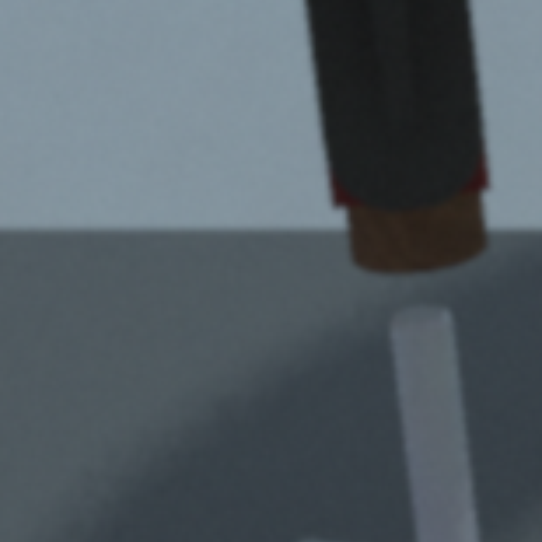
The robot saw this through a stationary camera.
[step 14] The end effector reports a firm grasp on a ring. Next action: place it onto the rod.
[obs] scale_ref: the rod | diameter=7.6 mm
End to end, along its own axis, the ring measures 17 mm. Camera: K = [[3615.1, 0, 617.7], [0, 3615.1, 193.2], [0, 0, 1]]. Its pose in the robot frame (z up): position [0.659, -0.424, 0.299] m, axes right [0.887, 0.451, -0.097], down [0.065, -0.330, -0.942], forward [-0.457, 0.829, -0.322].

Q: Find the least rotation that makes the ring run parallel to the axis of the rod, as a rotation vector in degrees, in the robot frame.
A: [2, 1, 0]
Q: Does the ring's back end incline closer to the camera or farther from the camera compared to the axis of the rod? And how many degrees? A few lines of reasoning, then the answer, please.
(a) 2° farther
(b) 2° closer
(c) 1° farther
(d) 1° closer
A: If it were straight, the ring would be seen about 71° from end-on
It's seen about 73° from end-on
Its back end leans 73 - 71 = 2° farther from the camera, so its bottom points closer to the camera
Answer: a
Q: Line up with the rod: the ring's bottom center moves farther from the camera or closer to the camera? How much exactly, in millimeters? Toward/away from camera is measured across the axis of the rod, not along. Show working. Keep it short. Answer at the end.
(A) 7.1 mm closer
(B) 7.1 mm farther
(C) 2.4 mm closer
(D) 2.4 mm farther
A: Bottom at [420, 253], rod at [420, 314]
Gap along the axis ≈ 7.1 mm
Pushed straight on, it lands at [426, 306]
Its miss has a component of 6.6 px farther from the camera
Scale that way ≈ 2.78 px/mm
Offset = 6.6 / 2.78 = 2.4 mm
Answer: C
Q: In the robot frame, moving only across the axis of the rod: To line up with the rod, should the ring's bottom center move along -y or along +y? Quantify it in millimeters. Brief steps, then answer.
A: Move right ≈ -0.9 mm, along [0.85, 0.53, 0.00]
Move farther from the camera ≈ -2.4 mm, along [-0.53, 0.85, 0.00]
y: -0.9 × 0.53 + -2.4 × 0.85 = -2.5 mm
Answer: -y, 2.5 mm
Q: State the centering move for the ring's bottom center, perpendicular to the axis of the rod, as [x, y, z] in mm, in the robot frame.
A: [0.5, -2.5, 0.0]
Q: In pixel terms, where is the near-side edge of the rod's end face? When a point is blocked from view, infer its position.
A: [421, 322]
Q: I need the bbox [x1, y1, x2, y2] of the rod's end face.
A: [396, 305, 444, 323]
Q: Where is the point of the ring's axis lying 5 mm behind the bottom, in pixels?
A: [415, 215]
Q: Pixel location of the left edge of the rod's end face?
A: [396, 317]
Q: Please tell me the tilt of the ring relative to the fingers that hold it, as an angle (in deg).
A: 4°
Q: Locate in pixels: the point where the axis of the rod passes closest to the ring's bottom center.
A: [413, 260]
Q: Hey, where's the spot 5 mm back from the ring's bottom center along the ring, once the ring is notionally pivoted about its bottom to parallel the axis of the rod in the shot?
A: [415, 215]
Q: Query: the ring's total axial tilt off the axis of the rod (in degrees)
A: 3°
